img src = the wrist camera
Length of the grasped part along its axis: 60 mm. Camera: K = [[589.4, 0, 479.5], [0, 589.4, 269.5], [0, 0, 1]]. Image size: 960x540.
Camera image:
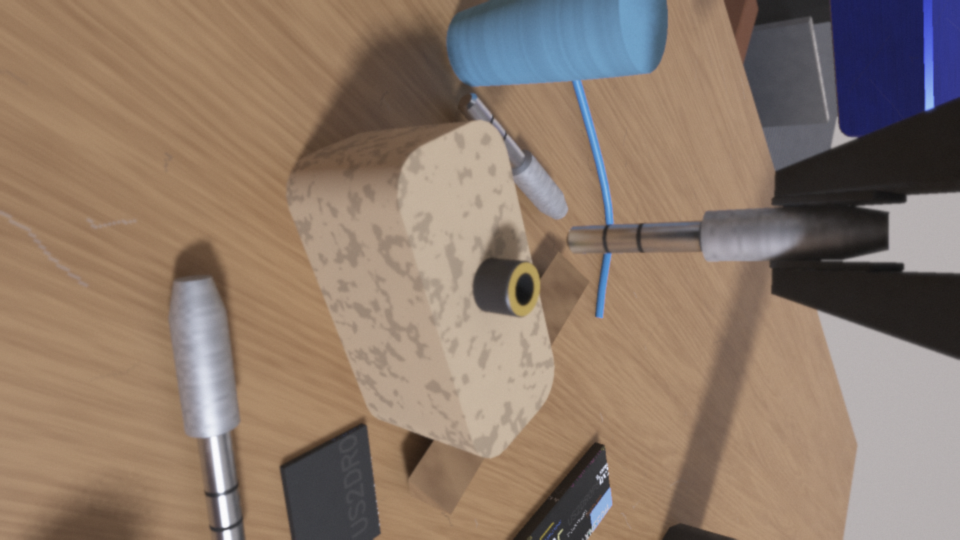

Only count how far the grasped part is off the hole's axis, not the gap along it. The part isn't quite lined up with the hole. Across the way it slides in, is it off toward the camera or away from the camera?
away
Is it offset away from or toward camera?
Away
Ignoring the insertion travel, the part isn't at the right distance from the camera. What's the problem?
It's too far from the camera.
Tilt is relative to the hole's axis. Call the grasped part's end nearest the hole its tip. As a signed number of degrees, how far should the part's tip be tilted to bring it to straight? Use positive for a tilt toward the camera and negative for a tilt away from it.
-4°
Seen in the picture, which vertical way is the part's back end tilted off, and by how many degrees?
Up, 5°
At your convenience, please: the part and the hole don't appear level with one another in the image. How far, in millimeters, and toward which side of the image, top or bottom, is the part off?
Toward the top, 11.6 mm
